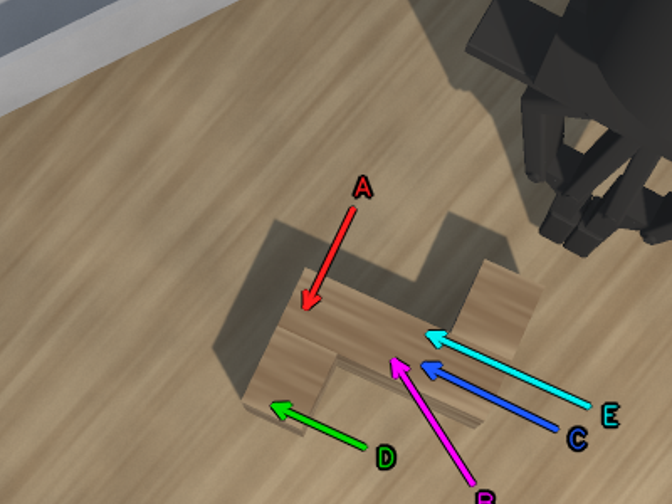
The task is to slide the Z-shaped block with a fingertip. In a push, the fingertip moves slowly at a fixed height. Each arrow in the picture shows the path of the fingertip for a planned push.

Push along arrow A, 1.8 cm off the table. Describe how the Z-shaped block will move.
It slides, and turns counterclockwise by about 20° (seen from above).
